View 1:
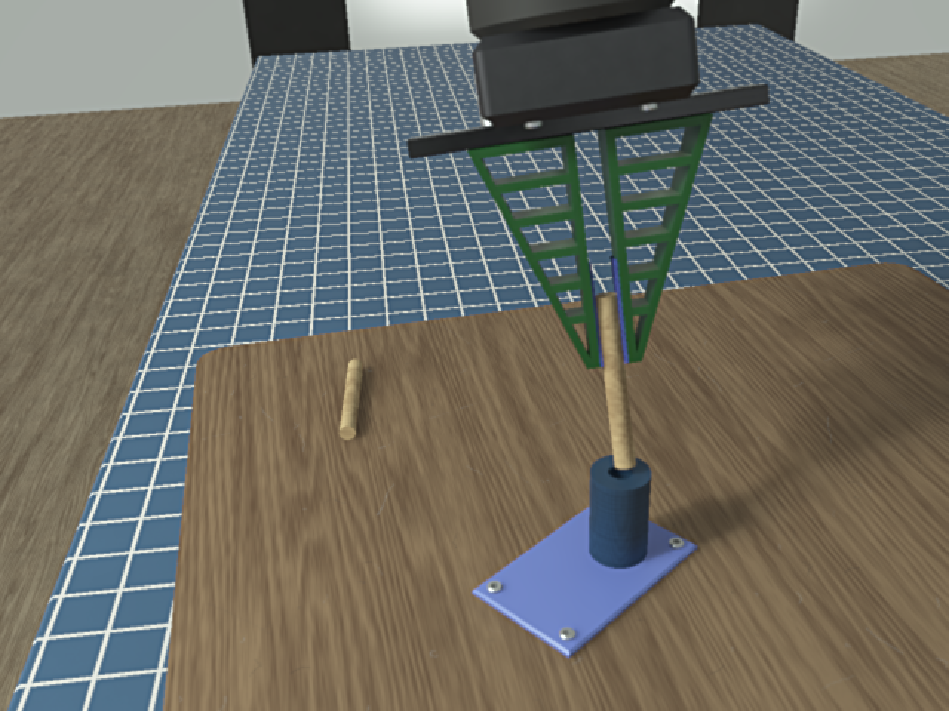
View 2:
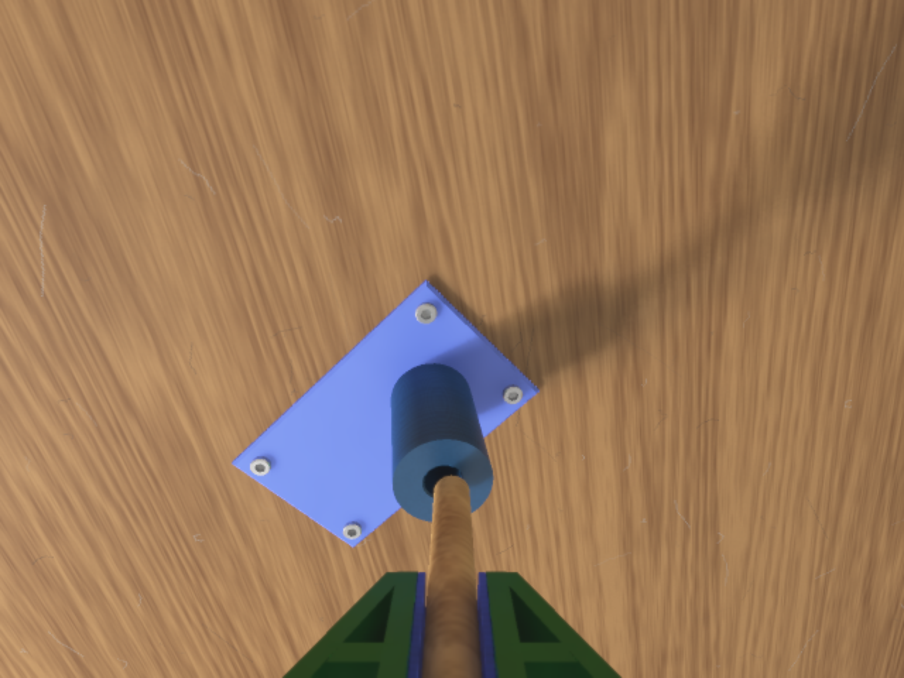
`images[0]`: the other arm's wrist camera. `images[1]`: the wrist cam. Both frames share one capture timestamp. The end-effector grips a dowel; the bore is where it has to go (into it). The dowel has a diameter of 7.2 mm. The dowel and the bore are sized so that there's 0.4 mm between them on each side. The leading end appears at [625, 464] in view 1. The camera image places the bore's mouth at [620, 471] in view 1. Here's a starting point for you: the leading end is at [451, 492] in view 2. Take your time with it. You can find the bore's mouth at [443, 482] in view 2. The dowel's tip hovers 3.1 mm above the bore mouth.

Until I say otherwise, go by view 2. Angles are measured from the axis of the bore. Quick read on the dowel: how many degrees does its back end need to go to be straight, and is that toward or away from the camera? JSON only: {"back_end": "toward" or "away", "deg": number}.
{"back_end": "away", "deg": 14}
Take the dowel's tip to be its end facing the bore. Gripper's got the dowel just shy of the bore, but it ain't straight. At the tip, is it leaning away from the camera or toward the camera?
Away
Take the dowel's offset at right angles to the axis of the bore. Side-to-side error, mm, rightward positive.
1 mm
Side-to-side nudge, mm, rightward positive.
-1 mm
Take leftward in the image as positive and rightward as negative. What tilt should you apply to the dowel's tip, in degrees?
4°
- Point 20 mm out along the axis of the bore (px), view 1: [622, 423]
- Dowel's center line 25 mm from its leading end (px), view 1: [617, 396]
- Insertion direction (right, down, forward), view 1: [0.04, 0.87, 0.48]
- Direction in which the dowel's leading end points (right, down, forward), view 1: [0.15, 0.95, 0.26]
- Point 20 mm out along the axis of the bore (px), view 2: [453, 554]
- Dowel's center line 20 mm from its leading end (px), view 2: [451, 544]
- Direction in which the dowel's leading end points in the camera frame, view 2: [0.00, -0.17, 0.98]
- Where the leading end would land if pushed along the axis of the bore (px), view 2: [450, 482]
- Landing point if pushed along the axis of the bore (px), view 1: [625, 471]
